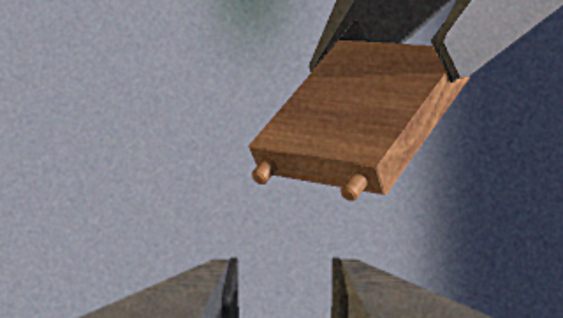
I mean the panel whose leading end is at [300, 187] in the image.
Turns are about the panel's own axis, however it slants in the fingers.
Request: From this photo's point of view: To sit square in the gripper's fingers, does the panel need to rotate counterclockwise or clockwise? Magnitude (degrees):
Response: counterclockwise, 16°
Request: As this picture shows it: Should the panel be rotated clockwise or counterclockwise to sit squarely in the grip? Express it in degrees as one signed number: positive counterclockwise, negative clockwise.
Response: 16
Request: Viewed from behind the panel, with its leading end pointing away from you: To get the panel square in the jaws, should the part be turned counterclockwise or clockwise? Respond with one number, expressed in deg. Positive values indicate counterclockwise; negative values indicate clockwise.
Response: -16
